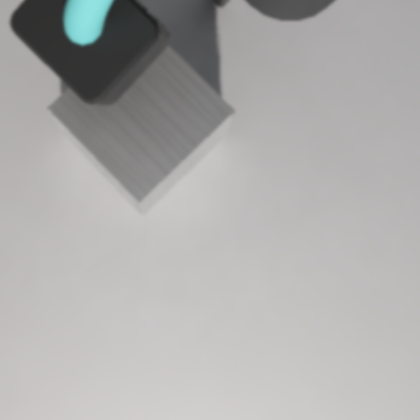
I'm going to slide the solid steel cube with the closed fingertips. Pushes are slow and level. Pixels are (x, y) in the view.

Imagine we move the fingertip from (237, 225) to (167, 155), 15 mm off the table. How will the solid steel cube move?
It slides along with almost no turn.
